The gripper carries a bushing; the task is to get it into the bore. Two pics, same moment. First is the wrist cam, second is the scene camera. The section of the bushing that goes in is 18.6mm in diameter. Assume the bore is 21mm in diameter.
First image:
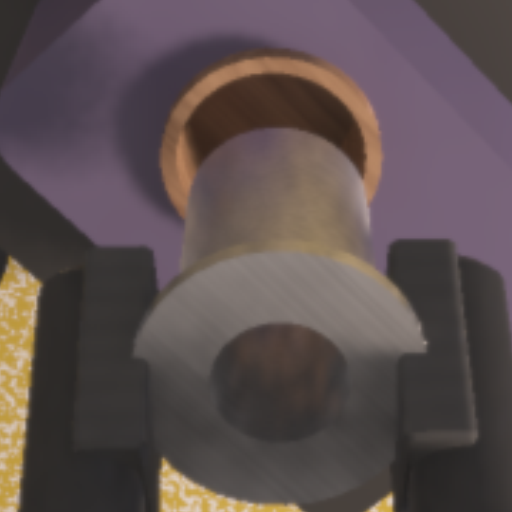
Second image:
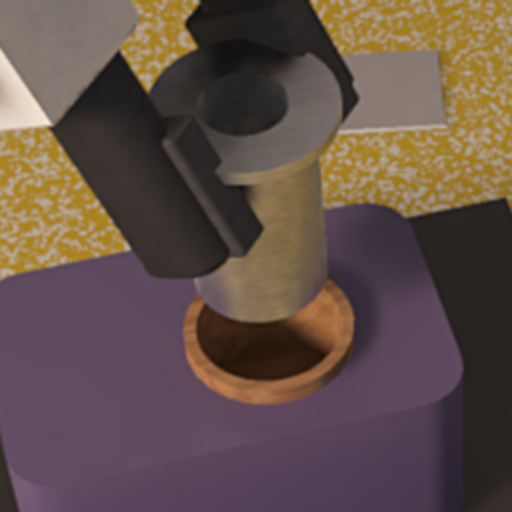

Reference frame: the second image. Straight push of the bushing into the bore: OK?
Yes. It's lined up and straight, so slide it straight in.
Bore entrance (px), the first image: (271, 160)
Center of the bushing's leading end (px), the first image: (277, 209)
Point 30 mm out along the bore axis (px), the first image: (273, 299)
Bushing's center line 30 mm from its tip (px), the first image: (279, 371)
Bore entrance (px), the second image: (268, 325)
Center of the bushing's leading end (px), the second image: (260, 271)
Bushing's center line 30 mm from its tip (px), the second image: (244, 114)
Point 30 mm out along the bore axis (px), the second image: (253, 177)
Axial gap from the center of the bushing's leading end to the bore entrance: 12 mm
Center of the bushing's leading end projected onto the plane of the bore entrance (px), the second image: (266, 327)
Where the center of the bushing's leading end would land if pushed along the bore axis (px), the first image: (276, 160)
